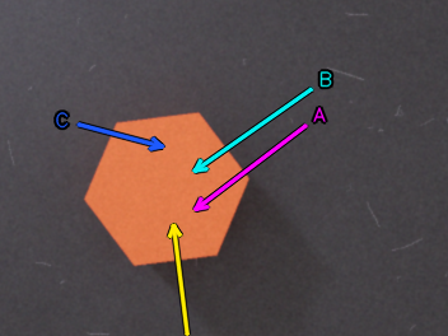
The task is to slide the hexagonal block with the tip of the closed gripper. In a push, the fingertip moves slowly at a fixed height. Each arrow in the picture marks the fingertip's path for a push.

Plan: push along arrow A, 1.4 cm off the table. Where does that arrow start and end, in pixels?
From [305, 125] to [196, 209]

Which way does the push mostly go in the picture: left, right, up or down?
left

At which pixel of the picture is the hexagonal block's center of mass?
[168, 189]

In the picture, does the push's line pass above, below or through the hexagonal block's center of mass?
Below it

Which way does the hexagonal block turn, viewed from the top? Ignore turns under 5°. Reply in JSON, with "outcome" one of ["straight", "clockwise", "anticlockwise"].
{"outcome": "clockwise"}
